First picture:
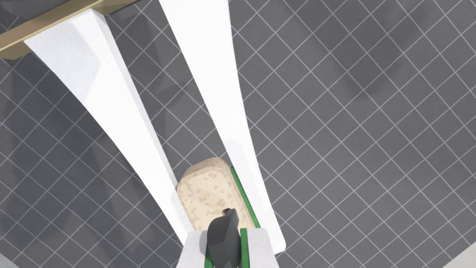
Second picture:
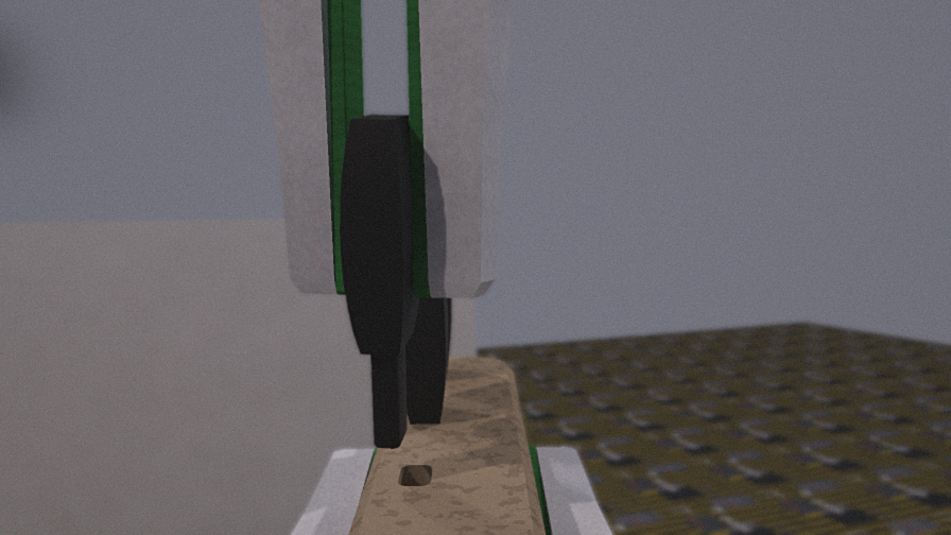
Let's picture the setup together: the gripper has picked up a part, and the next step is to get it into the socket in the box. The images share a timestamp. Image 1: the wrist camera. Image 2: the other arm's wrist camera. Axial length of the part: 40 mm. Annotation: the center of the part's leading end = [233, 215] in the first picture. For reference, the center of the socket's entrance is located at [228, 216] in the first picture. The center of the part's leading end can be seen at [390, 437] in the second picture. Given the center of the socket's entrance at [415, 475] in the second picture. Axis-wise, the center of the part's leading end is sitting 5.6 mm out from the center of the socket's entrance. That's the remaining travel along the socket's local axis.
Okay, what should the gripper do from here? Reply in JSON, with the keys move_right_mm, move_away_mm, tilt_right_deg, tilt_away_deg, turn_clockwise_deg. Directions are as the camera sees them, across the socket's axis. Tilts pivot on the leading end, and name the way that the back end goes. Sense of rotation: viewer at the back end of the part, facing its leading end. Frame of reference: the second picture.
{"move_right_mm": 3.0, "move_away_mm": 1.1, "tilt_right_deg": 0, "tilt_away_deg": 7, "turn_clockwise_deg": -7}
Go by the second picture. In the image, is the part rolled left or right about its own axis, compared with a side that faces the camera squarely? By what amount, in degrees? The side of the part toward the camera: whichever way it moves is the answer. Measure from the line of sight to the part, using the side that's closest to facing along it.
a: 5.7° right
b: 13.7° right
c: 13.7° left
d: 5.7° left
c
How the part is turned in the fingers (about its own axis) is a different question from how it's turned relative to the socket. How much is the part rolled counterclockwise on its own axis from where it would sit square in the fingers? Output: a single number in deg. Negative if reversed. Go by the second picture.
+14.9
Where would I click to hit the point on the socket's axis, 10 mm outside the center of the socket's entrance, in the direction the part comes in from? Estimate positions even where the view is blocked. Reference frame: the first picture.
[227, 227]
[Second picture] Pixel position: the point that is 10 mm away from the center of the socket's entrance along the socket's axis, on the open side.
[413, 400]
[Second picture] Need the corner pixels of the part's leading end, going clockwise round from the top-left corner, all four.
[383, 426], [408, 427], [399, 449], [372, 448]
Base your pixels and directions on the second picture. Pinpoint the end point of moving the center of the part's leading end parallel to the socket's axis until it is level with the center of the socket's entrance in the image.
[392, 480]
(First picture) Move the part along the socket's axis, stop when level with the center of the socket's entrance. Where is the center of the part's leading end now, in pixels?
[233, 210]
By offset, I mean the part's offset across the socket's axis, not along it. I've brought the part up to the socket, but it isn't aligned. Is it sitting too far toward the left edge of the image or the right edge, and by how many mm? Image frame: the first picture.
The right edge, 1.8 mm
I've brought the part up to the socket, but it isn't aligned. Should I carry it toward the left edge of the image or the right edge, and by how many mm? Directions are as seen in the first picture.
The left edge, 1.8 mm
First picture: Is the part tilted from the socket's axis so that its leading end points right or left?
Right
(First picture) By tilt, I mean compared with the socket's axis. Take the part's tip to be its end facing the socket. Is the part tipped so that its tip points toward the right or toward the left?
Its tip points toward the right.
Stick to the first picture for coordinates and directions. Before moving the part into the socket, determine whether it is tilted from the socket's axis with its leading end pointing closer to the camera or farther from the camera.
Farther
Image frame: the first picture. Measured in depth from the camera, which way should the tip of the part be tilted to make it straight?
Toward the camera
